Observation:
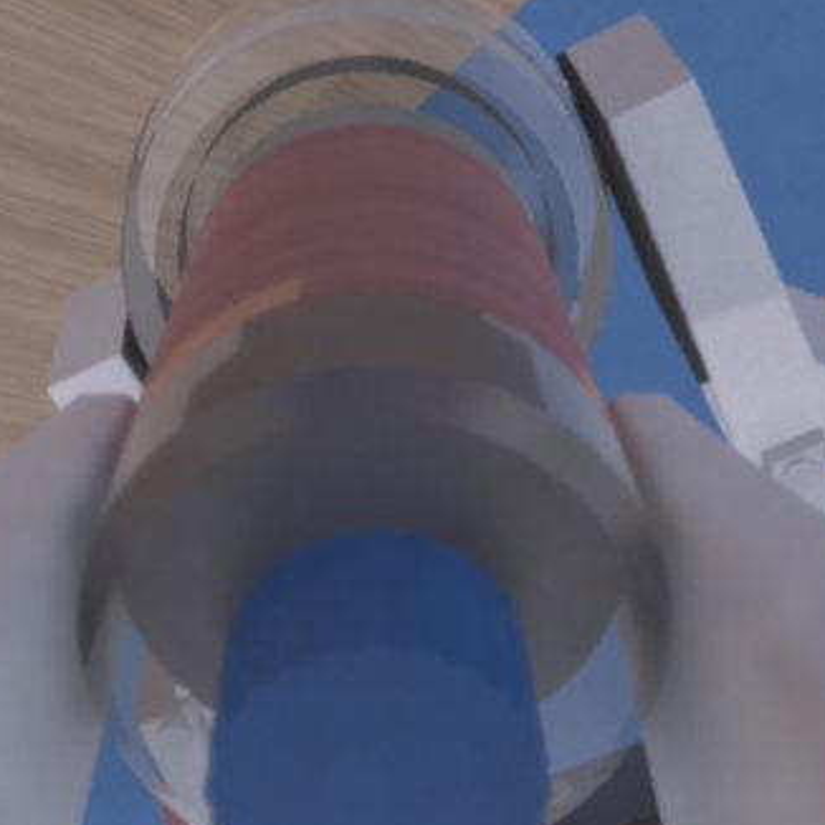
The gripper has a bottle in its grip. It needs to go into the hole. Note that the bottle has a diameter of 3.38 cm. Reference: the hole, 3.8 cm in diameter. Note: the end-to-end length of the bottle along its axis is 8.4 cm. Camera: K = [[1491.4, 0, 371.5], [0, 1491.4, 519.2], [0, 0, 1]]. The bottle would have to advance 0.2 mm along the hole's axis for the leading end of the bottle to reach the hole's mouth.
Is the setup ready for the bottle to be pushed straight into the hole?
Yes. It's lined up and straight, so guide it straight in.
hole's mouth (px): (366, 272)
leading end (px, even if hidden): (367, 272)
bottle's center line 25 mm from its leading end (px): (368, 363)
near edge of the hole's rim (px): (366, 75)
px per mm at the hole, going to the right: 10.1
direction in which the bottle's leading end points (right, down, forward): [-0.01, -0.45, 0.89]
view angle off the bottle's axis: 17 degrees
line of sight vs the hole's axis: 17 degrees
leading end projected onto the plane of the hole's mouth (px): (367, 272)
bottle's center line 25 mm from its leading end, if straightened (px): (367, 362)
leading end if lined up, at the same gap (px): (366, 273)
